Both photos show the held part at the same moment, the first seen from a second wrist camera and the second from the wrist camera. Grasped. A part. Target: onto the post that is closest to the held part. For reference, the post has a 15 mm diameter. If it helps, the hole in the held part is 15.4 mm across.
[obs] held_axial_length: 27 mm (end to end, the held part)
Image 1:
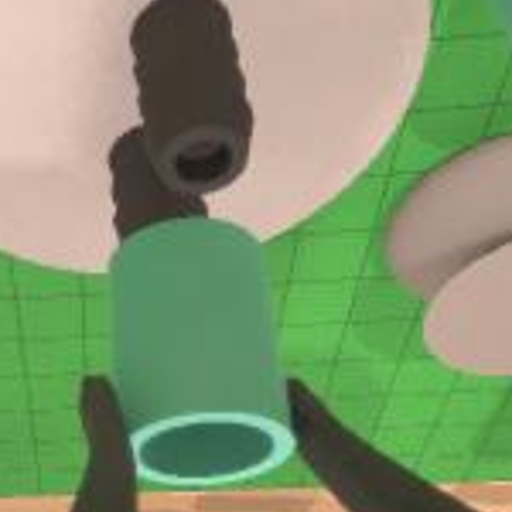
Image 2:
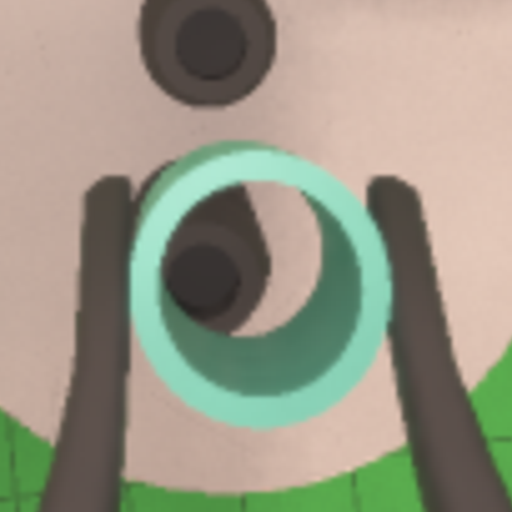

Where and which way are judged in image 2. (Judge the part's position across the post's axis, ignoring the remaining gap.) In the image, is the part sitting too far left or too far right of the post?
Right
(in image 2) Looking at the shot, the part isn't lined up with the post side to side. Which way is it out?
Right
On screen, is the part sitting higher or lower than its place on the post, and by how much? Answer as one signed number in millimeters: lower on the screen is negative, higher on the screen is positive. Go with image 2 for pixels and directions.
+6.2 mm
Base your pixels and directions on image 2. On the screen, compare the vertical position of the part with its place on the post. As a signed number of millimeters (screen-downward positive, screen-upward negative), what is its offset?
-6.2 mm
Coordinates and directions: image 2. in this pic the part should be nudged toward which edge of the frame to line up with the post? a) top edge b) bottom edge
b
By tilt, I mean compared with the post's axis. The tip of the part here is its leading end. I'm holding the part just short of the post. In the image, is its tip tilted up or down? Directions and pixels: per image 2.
Down
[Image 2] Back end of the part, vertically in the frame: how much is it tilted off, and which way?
7°, up
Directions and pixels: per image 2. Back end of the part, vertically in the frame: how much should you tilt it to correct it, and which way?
7°, down
